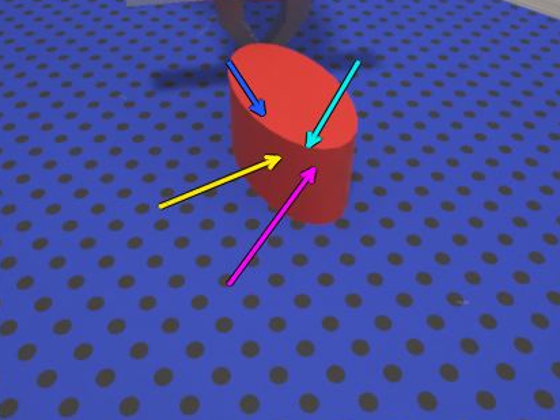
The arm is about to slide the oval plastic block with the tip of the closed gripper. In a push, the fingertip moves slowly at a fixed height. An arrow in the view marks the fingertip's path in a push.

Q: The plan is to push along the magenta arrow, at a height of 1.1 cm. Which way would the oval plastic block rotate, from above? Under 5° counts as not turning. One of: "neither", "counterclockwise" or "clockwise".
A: counterclockwise

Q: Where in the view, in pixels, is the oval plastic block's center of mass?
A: (288, 128)

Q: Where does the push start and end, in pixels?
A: From (229, 283) to (313, 169)
